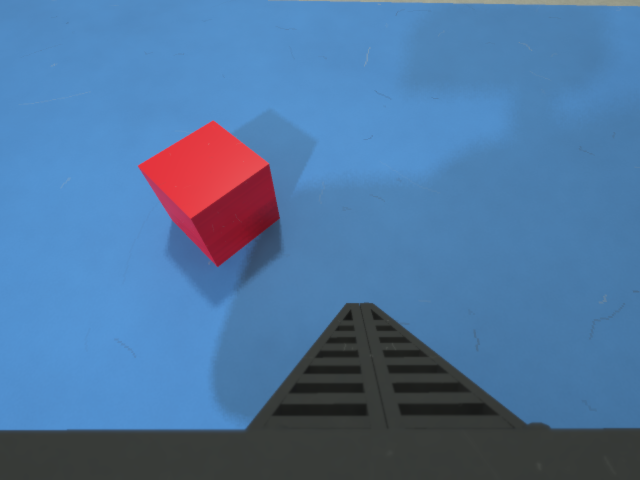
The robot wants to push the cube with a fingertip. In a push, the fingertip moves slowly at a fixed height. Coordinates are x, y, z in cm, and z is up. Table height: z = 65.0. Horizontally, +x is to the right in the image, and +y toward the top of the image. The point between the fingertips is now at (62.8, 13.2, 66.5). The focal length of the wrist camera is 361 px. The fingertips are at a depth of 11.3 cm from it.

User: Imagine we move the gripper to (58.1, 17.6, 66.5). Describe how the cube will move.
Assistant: It slides along with almost no turn.

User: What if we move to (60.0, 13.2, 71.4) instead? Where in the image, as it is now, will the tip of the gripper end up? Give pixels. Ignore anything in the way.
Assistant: (235, 234)

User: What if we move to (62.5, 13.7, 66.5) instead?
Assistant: (349, 301)

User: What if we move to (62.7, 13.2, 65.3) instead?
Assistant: (352, 331)

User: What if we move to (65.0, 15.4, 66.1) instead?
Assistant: (418, 262)
